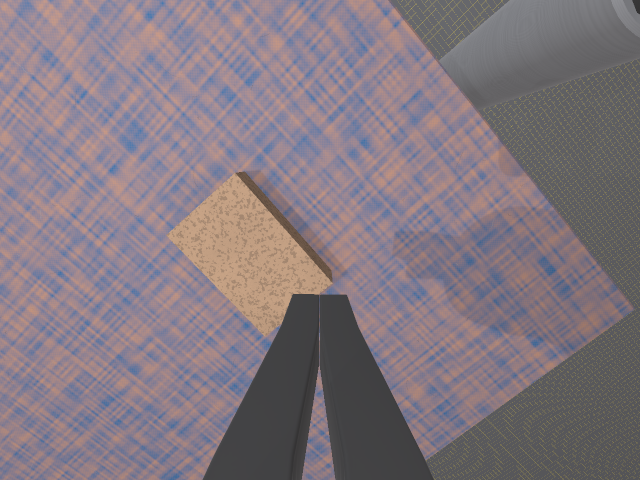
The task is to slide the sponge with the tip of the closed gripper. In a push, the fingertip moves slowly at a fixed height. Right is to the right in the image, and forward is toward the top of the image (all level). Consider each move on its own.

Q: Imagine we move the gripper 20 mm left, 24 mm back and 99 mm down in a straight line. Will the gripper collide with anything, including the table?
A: Yes.

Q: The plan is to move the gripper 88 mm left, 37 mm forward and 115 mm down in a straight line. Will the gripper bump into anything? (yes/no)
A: yes

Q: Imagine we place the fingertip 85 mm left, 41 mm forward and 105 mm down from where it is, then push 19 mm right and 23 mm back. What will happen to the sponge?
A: It slides along with almost no turn.

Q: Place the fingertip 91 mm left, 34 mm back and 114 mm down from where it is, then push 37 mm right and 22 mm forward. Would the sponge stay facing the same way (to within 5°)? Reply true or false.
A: true

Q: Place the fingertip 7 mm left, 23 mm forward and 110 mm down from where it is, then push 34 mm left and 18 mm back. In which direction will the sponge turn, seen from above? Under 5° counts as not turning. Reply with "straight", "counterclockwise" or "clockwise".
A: counterclockwise

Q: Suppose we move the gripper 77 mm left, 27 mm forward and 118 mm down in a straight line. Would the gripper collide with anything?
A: Yes.
